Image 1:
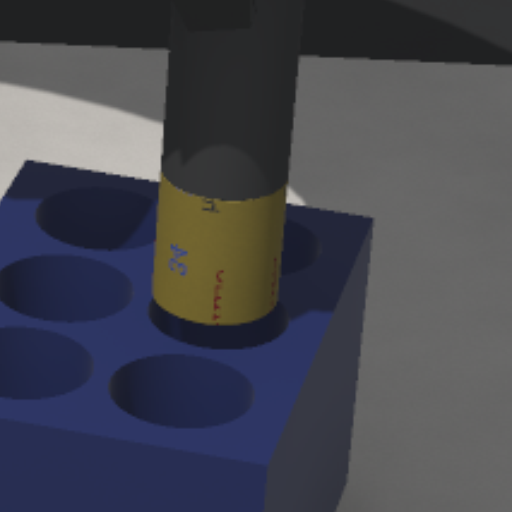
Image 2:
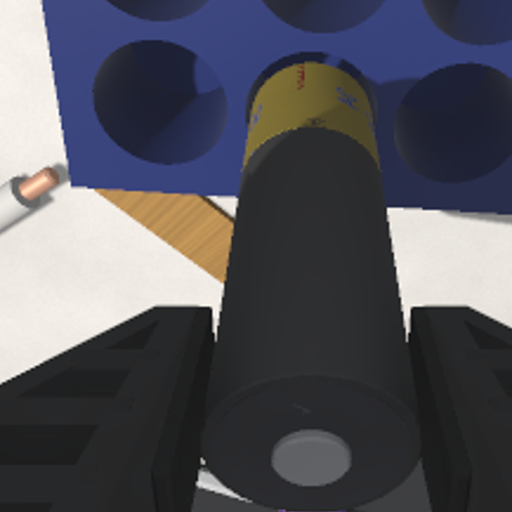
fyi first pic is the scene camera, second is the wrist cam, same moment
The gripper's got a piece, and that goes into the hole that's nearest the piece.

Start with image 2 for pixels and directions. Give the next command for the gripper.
It's lined up and straight, so guide it straight in.
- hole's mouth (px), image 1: [218, 314]
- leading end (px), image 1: [214, 296]
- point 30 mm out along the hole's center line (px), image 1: [231, 155]
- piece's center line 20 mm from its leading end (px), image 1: [223, 190]
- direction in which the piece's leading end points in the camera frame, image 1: [-0.08, 0.86, 0.50]
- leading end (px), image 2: [311, 120]
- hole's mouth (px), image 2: [311, 116]
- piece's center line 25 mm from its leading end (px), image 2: [311, 196]
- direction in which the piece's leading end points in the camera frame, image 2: [0.00, -0.61, 0.79]
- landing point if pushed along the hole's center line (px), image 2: [311, 111]
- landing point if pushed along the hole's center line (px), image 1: [213, 313]
